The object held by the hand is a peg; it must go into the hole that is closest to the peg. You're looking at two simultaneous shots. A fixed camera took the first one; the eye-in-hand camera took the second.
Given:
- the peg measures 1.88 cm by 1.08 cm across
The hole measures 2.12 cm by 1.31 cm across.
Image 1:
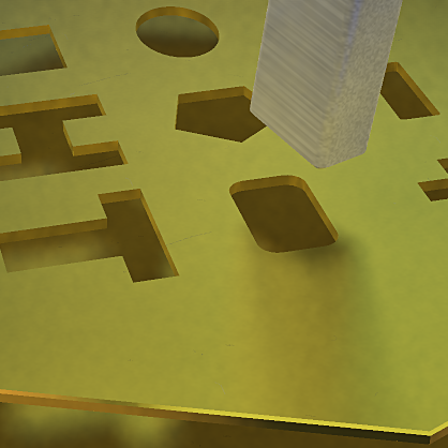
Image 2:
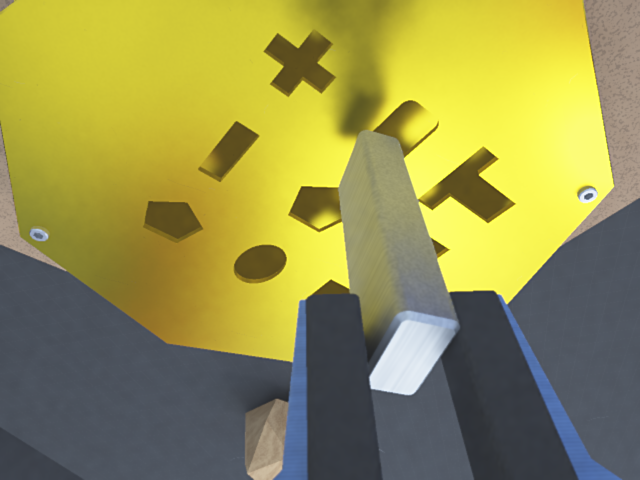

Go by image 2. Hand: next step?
Swing the peg's tail end 3° left and 8° farther from the camera, pivoting on its tip. Turn it 21° clockwise, as seen from its tail end. Shift the peg 8.9 mm right. Then push it straight in.
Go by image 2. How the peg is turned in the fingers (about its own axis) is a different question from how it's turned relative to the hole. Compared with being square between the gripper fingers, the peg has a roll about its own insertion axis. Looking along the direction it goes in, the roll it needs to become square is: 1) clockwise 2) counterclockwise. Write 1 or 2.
2
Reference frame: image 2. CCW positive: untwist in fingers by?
+18°
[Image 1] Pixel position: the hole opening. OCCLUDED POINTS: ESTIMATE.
(282, 212)
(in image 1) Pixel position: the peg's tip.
(306, 133)
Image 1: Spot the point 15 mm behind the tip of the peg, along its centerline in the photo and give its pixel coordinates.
(322, 54)
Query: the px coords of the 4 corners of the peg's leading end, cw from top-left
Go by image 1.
(252, 113), (294, 98), (361, 154), (318, 170)
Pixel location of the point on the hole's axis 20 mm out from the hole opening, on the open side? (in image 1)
(288, 102)
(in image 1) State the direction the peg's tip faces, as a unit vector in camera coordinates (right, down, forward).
[-0.08, 0.74, 0.67]
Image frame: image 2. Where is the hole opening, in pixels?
(397, 136)
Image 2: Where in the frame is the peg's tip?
(367, 164)
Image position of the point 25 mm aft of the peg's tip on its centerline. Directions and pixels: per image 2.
(379, 220)
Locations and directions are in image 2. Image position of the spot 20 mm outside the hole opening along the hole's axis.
(407, 184)
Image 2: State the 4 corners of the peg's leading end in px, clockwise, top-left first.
(362, 131), (396, 140), (371, 195), (340, 187)
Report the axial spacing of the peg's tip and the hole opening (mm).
9.8
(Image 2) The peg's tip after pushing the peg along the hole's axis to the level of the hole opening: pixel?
(364, 142)
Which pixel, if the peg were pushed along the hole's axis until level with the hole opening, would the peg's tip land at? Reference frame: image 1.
(302, 185)
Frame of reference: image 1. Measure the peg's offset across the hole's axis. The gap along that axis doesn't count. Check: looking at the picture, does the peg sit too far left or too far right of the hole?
Too far right
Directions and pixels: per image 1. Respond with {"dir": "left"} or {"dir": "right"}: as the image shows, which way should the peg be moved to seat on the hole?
{"dir": "left"}
